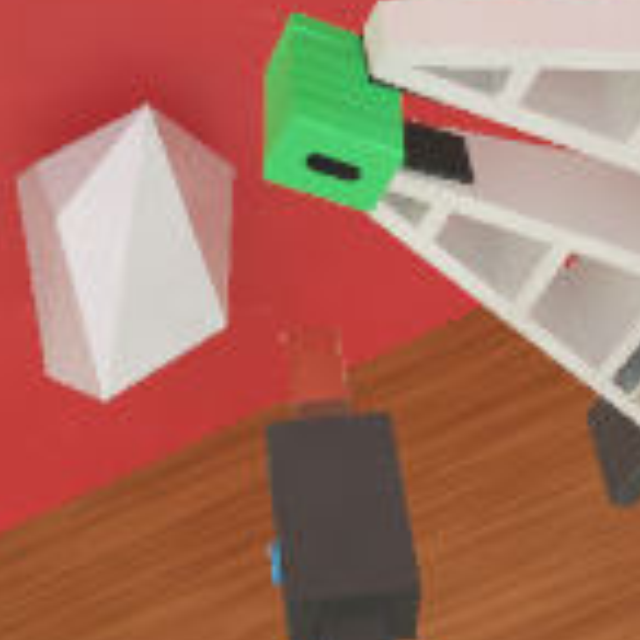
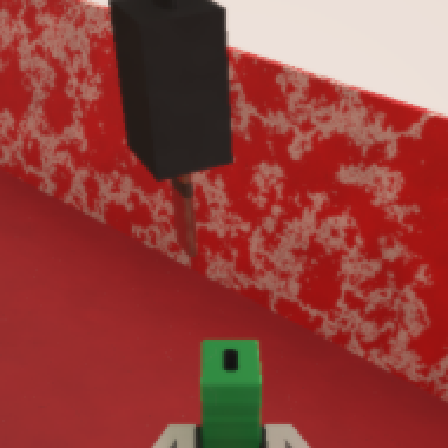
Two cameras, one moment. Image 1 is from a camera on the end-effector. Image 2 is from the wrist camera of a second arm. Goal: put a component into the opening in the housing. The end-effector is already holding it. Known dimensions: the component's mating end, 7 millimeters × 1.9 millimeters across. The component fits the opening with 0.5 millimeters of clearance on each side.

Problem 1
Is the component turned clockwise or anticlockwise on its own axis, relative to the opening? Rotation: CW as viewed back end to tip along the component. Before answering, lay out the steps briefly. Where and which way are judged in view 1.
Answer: Across its tip, its midline runs from (283, 333) to (337, 328)
Matched to the opening, that would run from (285, 326) to (335, 335)
So it's rolled about 23° anticlockwise
Answer: anticlockwise
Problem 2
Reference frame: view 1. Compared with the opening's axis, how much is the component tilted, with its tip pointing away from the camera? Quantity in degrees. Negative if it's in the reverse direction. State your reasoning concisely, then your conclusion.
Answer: Tip at (310, 330)
30 mm back along its center line: (340, 535)
If it were straight, that would be at (312, 521)
The difference has a component of 17.2 px further from the camera
At about 5.26 px/mm, that's 17.2 / 5.26 = 3.3 mm
Its back end leans asin(3.3 / 30) = 6° that way, so its tip points nearer to the camera
Answer: -6
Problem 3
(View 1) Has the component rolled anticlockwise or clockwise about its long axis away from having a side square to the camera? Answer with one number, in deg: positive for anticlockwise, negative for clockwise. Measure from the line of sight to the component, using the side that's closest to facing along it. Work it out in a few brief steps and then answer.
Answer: Across its tip, its midline runs from (283, 333) to (337, 328)
Square to the camera, that would run from (283, 334) to (337, 326)
So it's rolled about 5° clockwise
Answer: -5
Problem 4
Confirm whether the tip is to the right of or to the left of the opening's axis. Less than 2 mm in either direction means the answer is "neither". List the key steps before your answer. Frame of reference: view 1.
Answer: Tip at (310, 330), opening at (333, 168)
Gap along the axis ≈ 22.7 mm
Pushed straight in, it lands at (309, 209)
Its miss has a component of 24.9 px to the left
Scale that way ≈ 7.53 px/mm
Offset = 24.9 / 7.53 = 3.3 mm
Answer: left
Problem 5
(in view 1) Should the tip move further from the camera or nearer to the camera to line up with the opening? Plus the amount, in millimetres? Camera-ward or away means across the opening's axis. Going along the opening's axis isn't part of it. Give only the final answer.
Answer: nearer, 7.0 mm
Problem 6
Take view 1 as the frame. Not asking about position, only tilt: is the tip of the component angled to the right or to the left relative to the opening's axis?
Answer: left
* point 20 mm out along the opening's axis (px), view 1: (336, 274)
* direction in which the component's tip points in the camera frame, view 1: [-0.13, -0.85, 0.50]
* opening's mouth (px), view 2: (230, 359)
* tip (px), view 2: (187, 247)
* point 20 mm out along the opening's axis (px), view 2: (231, 262)
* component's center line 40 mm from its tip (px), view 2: (165, 12)
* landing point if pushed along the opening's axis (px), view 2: (189, 359)
